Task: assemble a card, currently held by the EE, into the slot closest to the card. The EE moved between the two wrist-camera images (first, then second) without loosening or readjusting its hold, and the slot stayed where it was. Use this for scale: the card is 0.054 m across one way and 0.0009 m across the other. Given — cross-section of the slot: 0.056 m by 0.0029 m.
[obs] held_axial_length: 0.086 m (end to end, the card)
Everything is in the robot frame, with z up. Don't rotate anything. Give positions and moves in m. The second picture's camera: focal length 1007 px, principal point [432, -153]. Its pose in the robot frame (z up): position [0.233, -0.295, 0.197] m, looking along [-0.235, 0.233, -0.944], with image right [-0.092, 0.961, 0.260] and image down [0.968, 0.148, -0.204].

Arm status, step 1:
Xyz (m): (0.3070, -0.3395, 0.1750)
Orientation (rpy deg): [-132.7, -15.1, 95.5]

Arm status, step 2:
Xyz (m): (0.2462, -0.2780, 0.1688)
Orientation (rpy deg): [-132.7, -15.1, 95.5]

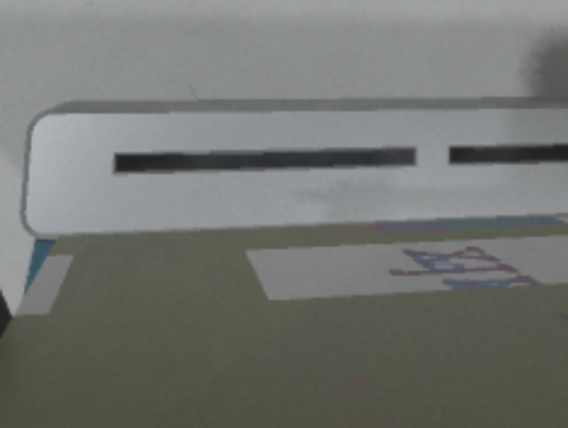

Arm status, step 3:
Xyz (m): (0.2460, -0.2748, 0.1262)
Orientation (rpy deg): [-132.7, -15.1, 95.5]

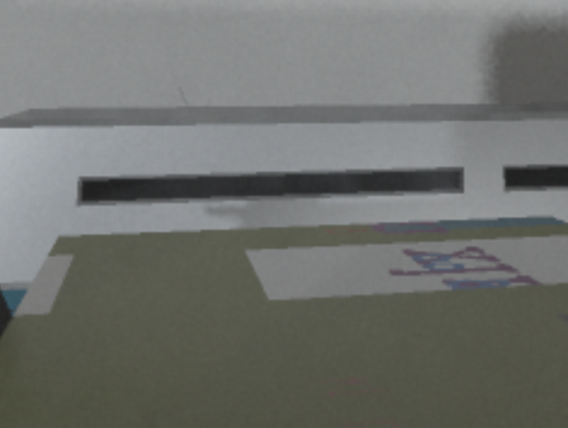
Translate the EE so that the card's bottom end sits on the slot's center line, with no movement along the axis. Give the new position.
(0.2458, -0.2743, 0.1262)
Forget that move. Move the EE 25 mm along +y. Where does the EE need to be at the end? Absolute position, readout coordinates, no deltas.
(0.2460, -0.2498, 0.1262)
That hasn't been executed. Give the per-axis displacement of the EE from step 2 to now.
(-0.0002, 0.0032, -0.0426)
